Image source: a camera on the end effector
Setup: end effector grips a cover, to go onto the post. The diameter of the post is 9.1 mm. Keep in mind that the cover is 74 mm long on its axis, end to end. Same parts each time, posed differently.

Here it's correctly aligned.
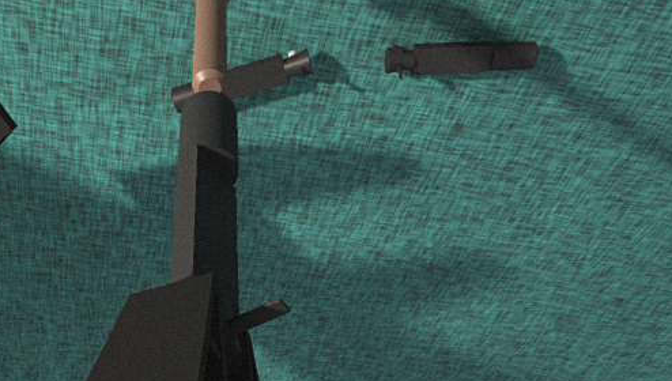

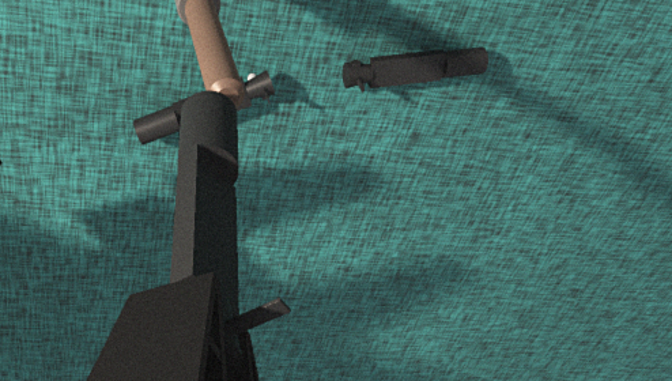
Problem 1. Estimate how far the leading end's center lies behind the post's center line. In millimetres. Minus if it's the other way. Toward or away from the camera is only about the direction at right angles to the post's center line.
1.0

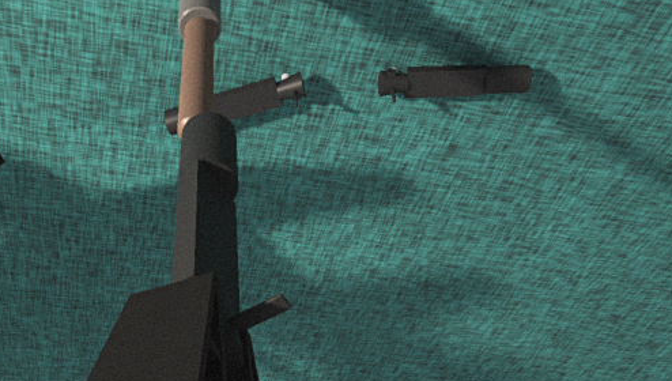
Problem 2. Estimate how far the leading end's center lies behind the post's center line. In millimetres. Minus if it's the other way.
-1.4

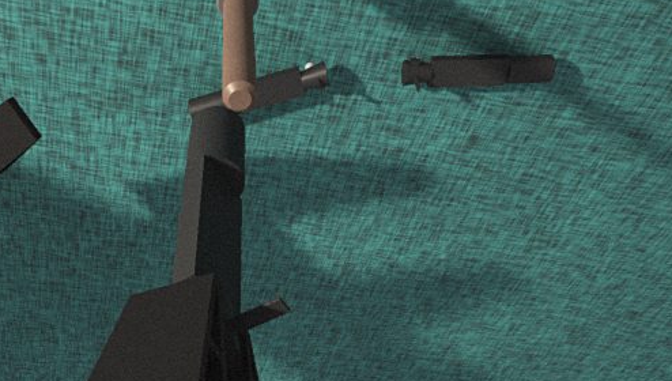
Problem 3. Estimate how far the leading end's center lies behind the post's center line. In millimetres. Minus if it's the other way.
2.1

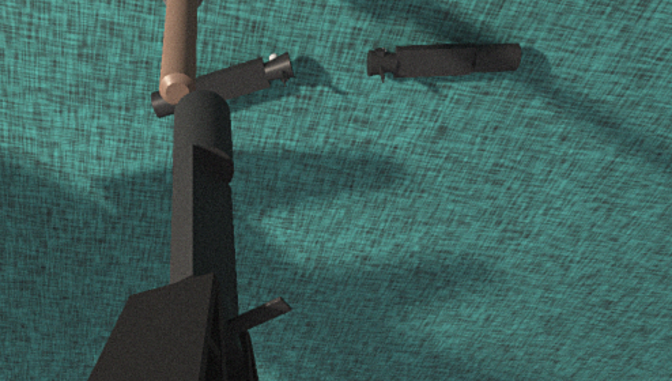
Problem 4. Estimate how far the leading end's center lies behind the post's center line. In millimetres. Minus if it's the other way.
1.8

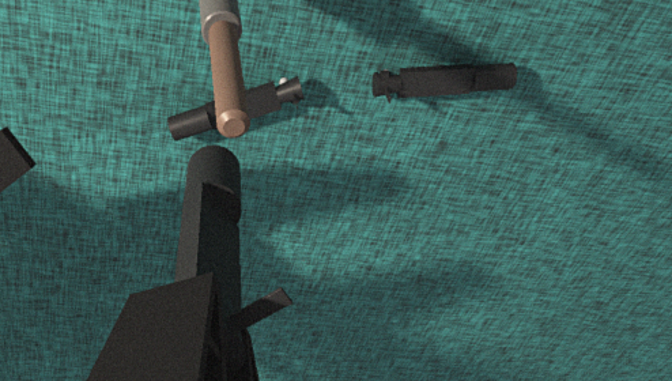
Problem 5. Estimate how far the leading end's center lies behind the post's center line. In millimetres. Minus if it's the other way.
2.4

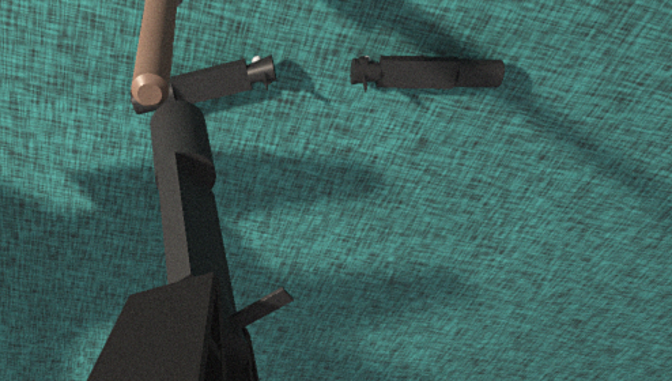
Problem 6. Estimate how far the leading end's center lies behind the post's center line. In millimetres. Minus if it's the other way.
6.9

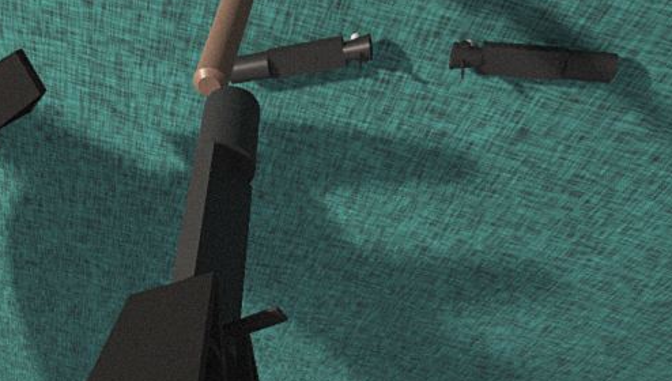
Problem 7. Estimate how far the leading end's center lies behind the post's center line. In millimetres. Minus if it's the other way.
-4.4
